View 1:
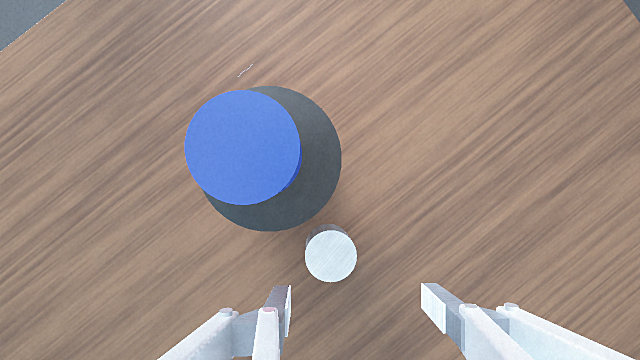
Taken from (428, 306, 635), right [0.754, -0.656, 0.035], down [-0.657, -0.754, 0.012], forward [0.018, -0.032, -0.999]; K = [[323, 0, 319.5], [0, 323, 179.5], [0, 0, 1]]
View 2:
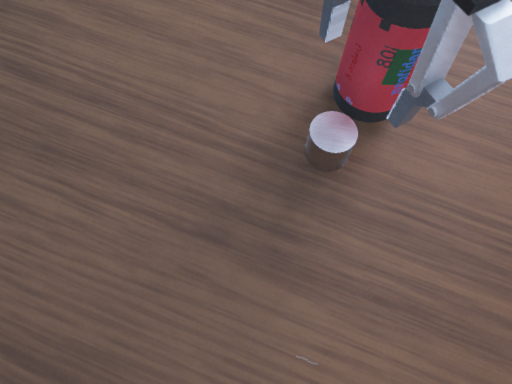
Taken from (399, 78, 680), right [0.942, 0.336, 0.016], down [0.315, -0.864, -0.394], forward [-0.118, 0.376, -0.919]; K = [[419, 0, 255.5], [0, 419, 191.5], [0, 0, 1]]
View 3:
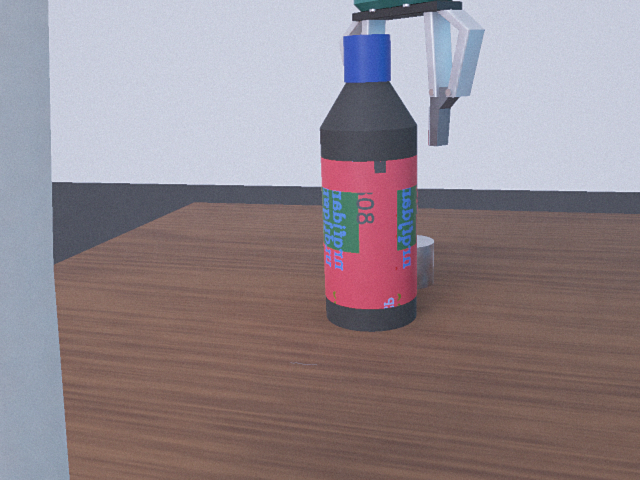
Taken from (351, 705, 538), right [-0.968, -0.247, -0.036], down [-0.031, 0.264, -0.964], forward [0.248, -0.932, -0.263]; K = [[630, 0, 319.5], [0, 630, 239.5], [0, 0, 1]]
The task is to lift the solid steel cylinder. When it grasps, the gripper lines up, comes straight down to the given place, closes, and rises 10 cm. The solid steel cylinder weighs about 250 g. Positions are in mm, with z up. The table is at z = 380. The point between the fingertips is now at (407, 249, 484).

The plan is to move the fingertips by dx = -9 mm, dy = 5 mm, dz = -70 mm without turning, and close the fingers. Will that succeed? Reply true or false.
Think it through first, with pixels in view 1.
Open fingertips: (282, 261) and (371, 260)
Their height above the table: 34 mm
Way in: clear.
Between the pads: nothing. They close 3 mm short of it.
Answer: false

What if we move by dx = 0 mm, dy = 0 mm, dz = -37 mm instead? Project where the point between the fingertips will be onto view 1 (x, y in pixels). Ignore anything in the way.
(346, 272)

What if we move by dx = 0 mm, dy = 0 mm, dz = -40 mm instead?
(346, 271)
